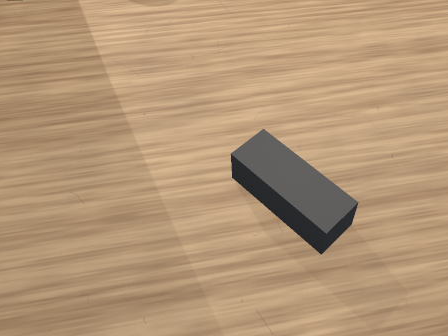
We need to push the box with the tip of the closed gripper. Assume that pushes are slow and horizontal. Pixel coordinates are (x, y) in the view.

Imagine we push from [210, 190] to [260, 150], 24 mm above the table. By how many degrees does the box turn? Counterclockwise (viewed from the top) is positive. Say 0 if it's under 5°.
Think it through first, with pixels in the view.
In the view, it goes mostly right.
The center of mass is at [291, 189]. Projected to the push's height, it's at [292, 181].
The push's line passes above the center of mass.
Pushing right, above the center of mass, turns it clockwise.
Answer: -28
